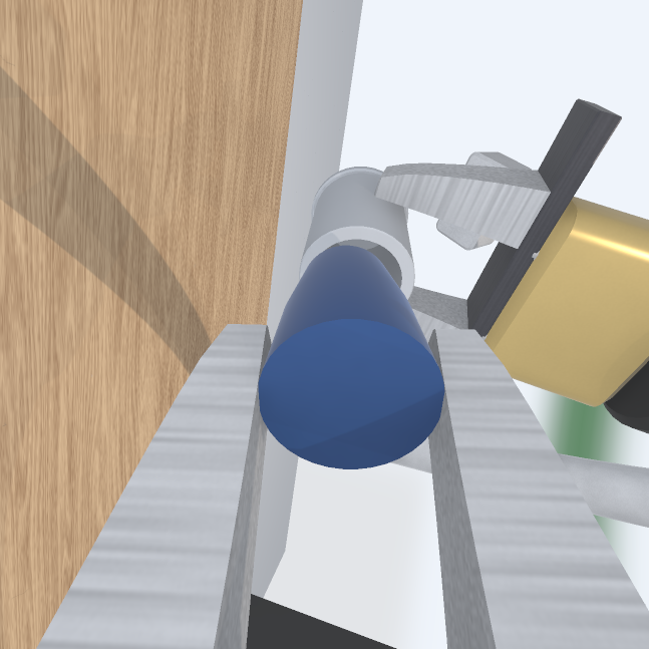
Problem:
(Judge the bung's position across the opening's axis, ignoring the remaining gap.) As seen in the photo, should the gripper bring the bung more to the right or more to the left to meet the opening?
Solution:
It should bring it more to the right.
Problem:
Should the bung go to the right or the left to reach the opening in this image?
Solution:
The right
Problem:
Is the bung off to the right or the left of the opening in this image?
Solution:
The left
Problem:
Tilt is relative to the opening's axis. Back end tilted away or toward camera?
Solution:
toward
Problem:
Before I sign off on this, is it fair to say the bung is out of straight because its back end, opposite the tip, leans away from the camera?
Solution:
No
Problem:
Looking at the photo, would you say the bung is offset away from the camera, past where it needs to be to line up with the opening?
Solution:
No
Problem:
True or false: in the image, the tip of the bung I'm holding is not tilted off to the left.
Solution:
False
